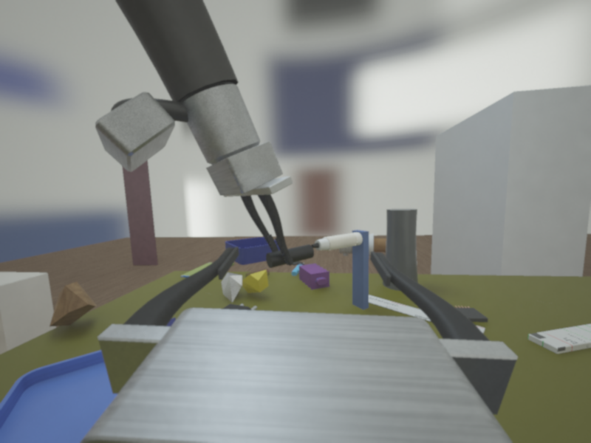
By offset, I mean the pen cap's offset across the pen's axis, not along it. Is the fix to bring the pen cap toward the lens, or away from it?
Toward the lens, 4 mm.

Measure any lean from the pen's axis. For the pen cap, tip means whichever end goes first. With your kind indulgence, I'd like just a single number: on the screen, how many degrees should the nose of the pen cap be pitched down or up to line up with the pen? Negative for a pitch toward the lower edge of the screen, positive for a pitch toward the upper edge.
-2°

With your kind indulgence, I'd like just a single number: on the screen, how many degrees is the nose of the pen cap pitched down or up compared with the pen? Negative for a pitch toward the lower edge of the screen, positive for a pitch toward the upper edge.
+2°

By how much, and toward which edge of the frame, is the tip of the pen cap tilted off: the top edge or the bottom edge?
2° toward the top edge

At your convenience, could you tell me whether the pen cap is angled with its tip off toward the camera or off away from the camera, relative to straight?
Toward

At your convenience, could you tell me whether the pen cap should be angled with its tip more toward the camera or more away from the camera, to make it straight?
Away

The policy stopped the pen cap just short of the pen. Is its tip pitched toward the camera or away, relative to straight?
Its tip is pitched toward the camera.

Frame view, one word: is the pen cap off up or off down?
down

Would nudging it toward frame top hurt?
No
